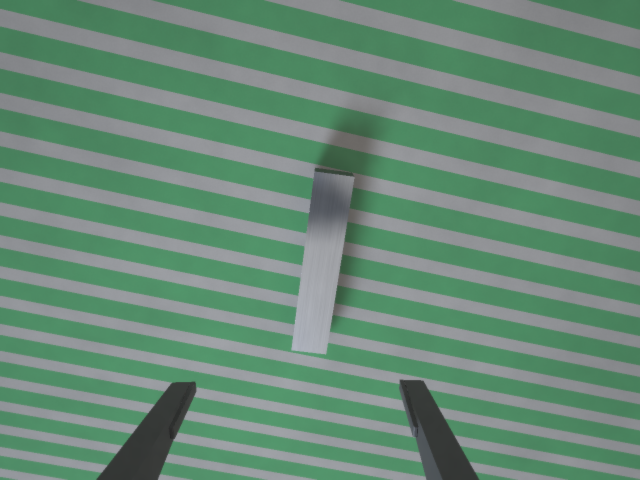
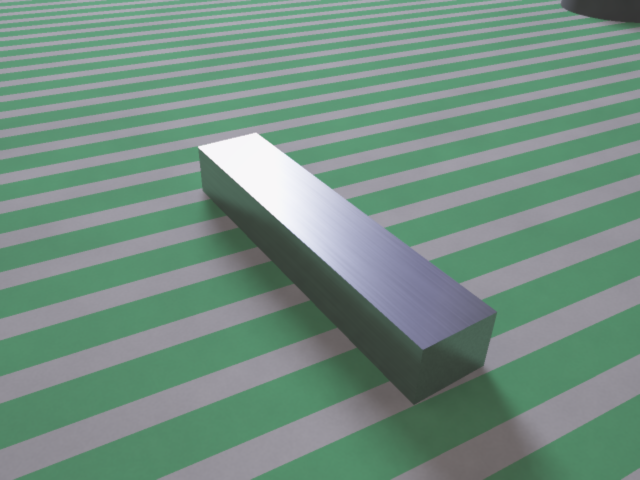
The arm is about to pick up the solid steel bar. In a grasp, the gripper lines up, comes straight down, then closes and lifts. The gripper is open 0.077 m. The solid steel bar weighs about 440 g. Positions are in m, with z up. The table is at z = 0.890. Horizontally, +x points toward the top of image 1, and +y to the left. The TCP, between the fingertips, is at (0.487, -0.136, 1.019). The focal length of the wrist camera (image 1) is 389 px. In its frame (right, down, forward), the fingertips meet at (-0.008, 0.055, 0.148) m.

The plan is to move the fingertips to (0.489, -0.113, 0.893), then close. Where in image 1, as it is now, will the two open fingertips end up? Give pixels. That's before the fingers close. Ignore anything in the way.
(218, 262) and (330, 261)

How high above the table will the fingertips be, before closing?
0.003 m

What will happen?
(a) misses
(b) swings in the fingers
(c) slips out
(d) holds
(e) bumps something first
e
